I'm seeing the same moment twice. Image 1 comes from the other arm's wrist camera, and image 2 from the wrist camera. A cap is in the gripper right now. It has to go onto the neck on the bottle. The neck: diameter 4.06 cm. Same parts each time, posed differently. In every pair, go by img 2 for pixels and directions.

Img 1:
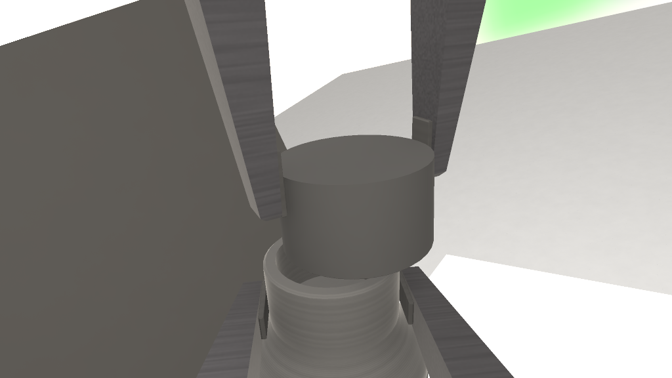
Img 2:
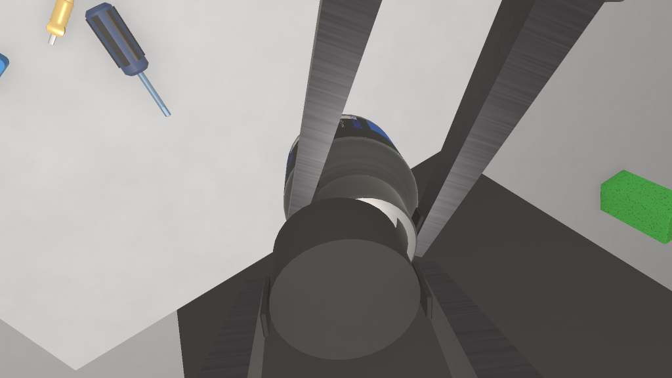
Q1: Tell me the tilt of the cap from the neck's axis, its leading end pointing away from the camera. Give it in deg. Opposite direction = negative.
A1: -2
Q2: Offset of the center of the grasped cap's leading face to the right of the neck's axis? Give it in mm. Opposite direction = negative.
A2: -9.4
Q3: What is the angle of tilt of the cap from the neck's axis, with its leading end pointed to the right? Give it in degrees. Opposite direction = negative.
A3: -1
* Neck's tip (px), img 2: [362, 247]

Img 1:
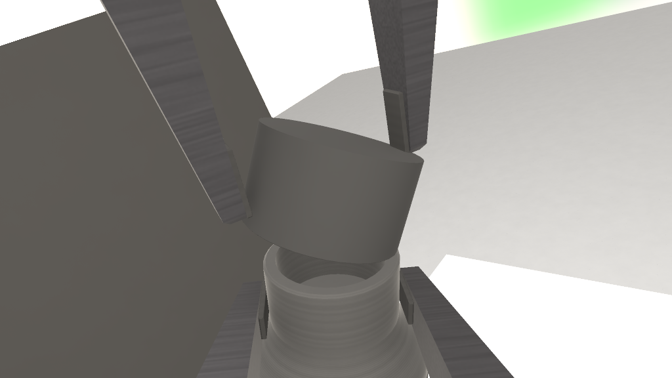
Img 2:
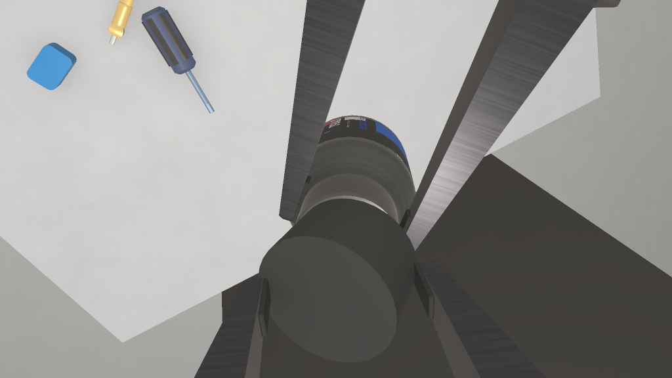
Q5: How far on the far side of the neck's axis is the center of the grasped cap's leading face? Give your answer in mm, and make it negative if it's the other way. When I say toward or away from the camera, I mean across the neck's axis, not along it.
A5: -0.5
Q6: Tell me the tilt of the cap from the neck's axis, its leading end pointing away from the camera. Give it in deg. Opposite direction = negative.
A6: -3
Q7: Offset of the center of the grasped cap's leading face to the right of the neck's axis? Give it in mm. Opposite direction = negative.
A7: 3.1
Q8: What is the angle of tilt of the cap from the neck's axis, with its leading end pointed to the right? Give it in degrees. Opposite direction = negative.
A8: 19
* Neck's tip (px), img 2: [346, 243]

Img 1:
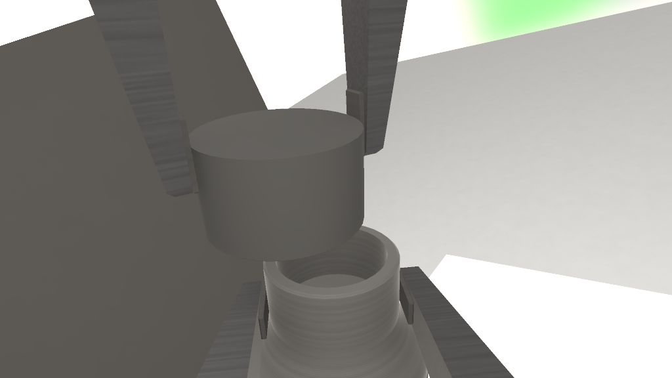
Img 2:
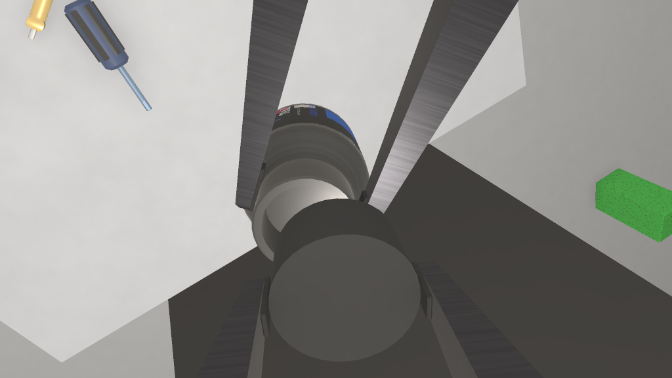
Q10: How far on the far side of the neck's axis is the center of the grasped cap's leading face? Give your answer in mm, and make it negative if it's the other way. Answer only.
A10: 6.5
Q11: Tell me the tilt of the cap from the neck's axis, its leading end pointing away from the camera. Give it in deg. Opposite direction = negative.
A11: 2
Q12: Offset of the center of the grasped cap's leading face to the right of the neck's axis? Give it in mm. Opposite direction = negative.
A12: 10.8
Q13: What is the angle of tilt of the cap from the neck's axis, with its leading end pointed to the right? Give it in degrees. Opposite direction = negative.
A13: 0
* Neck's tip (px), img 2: [306, 226]

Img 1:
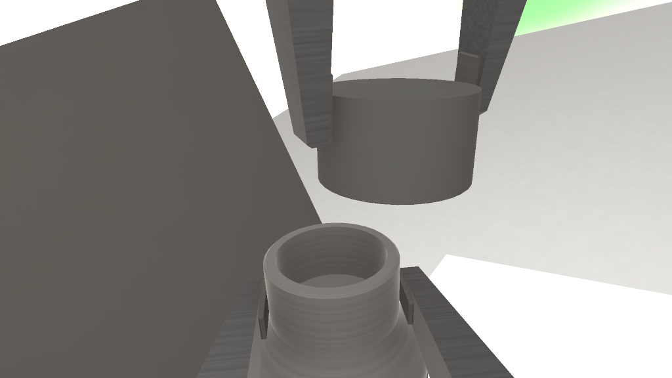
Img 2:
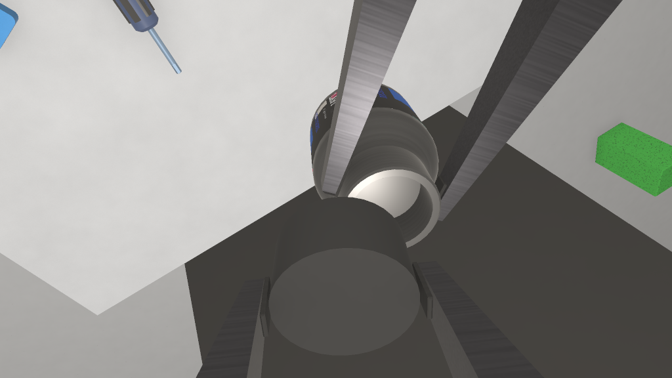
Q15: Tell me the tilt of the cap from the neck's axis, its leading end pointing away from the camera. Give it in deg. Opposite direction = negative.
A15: -1
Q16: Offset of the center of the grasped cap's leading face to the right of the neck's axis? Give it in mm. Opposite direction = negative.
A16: -21.8
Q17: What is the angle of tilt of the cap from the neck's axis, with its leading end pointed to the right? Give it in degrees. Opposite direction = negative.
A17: 3
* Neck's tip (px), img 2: [391, 213]

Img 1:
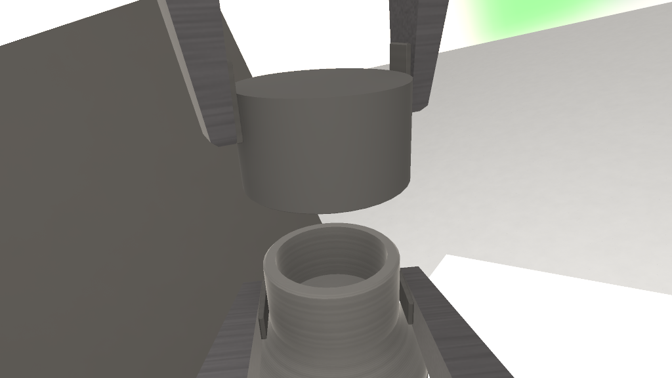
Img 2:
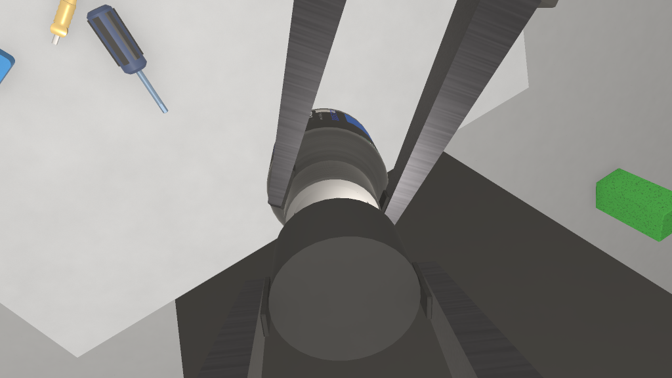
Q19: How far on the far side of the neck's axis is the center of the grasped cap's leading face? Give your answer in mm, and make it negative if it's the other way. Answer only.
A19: 0.0
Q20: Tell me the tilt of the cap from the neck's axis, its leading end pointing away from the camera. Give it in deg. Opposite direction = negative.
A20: 0
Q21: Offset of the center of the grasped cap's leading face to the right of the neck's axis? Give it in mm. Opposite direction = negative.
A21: 0.0
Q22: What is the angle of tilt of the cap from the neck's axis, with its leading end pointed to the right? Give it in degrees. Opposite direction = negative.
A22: 0
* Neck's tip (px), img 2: [333, 223]
